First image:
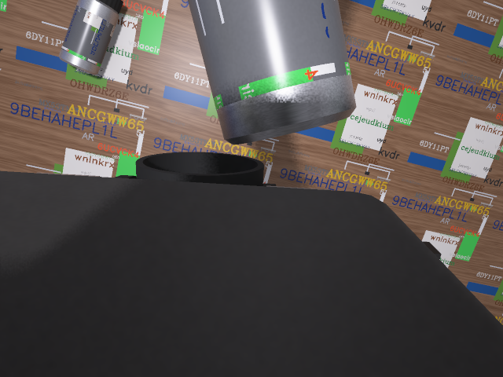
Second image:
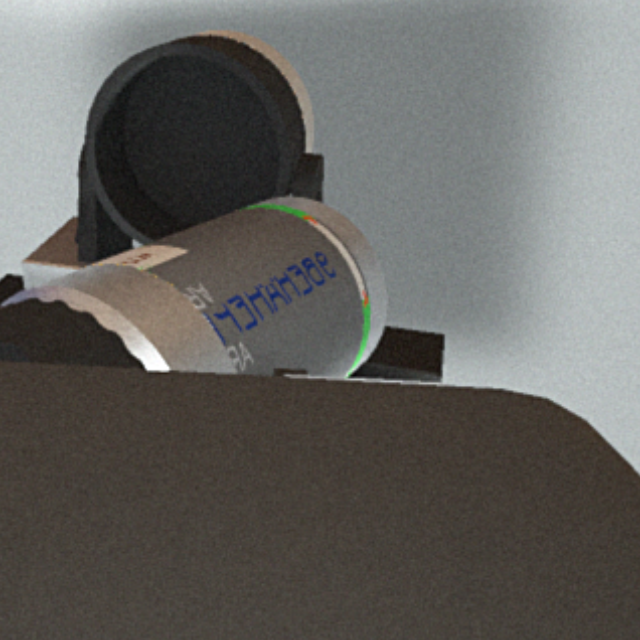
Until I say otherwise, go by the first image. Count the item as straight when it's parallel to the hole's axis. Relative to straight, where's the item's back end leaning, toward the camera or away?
It's leaning away from the camera.
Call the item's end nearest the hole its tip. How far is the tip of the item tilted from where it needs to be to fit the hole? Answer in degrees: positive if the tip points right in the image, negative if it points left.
+16.6°
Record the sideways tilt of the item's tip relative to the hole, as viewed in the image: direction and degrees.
Right, 16.6°
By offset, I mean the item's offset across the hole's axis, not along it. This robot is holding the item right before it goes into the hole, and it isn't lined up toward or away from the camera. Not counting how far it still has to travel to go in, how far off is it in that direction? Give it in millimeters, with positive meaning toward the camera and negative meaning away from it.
+21.4 mm
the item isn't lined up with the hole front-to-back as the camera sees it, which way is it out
forward, toward the camera
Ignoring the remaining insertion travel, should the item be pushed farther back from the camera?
Yes.
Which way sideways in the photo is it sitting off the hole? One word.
right
